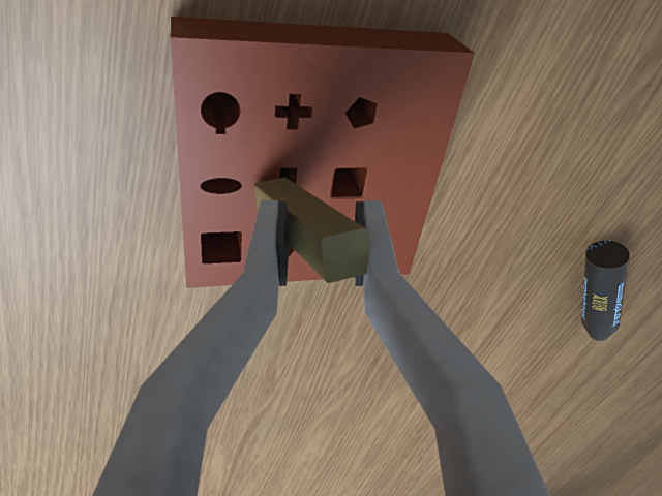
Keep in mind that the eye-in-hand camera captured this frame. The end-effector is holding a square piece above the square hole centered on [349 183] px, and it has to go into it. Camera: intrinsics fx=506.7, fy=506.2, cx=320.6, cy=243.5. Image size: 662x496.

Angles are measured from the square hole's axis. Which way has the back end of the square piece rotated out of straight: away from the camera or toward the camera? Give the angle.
Toward the camera, 16°

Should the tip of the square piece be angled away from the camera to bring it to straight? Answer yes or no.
no

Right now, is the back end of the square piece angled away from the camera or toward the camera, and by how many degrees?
Toward the camera, 16 degrees

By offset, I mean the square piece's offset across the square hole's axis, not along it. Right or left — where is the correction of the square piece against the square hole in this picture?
Right

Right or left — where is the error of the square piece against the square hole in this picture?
Left

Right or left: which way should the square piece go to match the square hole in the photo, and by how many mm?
Right, 27 mm

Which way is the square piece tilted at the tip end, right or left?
Left

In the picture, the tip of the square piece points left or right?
left

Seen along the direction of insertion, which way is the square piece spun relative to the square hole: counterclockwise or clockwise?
It's spun counterclockwise.

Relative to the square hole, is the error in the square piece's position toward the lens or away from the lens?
Toward the lens
